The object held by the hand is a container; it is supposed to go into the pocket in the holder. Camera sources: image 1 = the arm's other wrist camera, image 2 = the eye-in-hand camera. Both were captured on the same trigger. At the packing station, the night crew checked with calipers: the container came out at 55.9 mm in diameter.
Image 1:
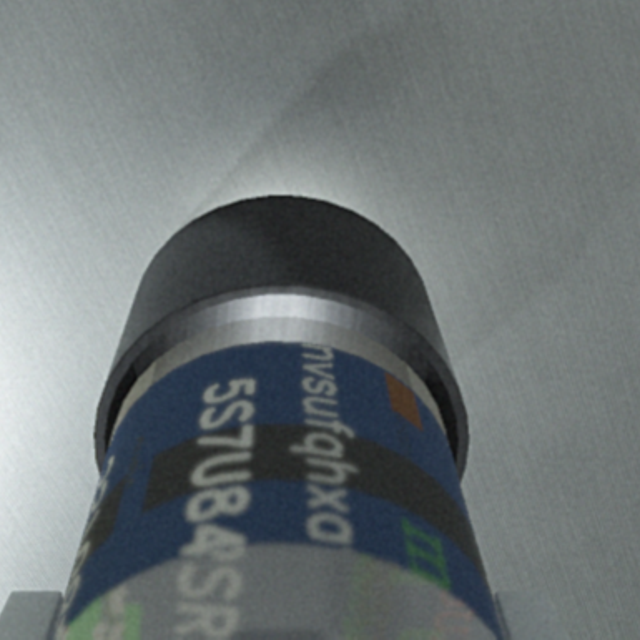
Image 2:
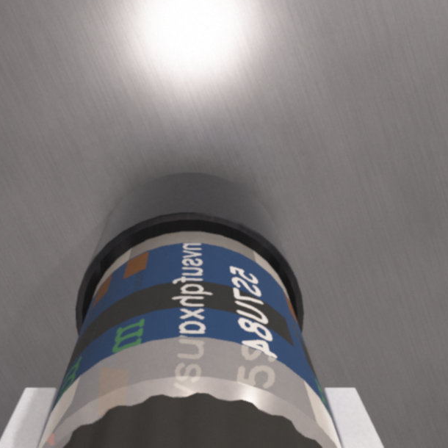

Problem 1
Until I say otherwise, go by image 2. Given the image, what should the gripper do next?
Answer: It's lined up and straight, so push it straight in.
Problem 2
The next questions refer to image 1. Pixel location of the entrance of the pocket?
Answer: (281, 452)
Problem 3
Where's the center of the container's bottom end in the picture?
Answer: (279, 456)
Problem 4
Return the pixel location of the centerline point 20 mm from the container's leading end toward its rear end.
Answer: (279, 540)
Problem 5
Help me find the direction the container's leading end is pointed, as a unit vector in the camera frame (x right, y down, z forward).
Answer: [0.00, -0.39, 0.92]
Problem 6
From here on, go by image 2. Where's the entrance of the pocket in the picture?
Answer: (189, 320)
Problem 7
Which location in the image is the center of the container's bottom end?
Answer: (190, 322)
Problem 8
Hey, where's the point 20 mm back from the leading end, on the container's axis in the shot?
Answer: (190, 367)
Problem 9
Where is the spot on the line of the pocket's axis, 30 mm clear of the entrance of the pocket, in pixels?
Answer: (188, 391)
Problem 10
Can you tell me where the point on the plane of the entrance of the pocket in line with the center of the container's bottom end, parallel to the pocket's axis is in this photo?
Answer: (190, 320)
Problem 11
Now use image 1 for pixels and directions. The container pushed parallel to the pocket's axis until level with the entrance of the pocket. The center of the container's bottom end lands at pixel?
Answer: (279, 452)
